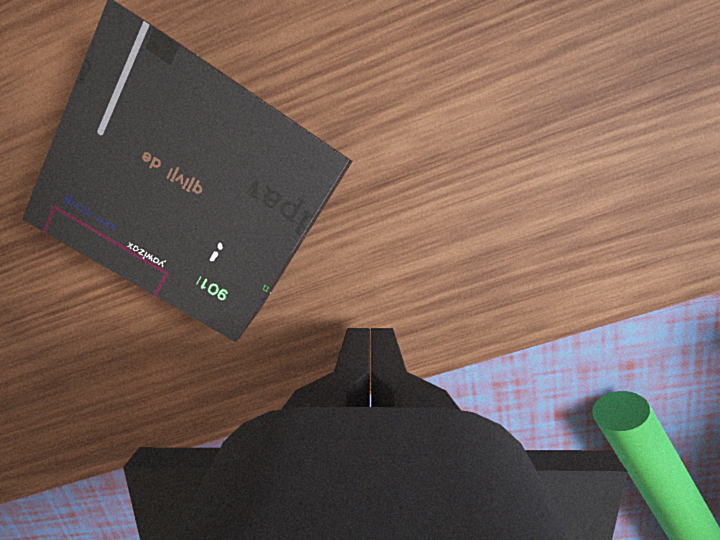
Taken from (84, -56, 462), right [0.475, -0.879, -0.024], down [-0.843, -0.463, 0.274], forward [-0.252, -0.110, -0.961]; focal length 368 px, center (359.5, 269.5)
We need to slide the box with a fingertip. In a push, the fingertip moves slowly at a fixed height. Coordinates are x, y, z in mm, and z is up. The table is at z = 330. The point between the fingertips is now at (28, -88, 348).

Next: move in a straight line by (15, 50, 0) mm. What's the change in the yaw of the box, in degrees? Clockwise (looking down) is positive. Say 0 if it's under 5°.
0

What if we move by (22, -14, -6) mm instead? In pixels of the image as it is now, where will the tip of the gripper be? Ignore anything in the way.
(436, 317)

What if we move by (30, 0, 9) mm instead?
(419, 294)

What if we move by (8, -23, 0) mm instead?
(439, 367)
